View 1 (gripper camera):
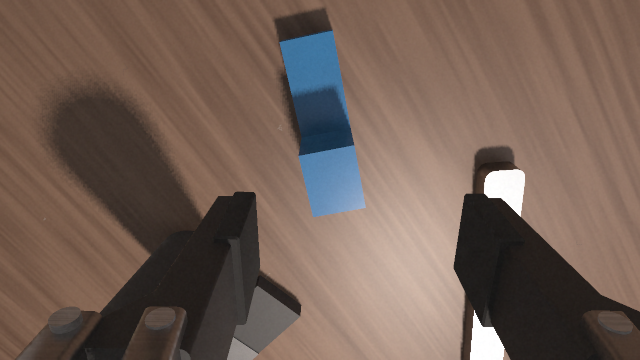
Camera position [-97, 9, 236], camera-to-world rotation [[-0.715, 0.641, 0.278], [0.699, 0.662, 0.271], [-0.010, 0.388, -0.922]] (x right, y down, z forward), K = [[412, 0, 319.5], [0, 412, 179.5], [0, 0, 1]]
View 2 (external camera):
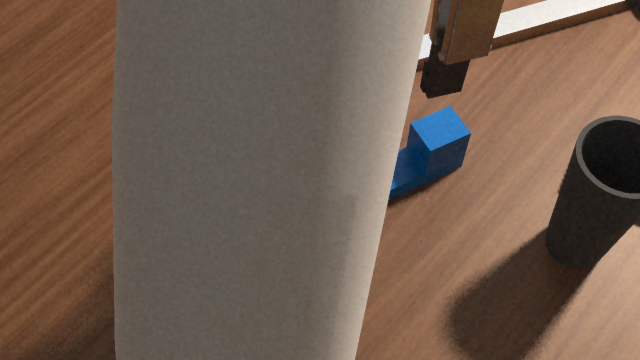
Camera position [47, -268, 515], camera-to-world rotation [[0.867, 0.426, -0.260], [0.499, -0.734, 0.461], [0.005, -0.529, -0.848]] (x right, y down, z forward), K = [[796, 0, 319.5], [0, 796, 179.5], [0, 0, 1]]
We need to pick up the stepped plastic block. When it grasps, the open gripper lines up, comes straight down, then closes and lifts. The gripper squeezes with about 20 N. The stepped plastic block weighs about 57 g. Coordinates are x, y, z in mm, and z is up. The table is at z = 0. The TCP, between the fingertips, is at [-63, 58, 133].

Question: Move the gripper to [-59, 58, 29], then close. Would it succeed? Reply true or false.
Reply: true
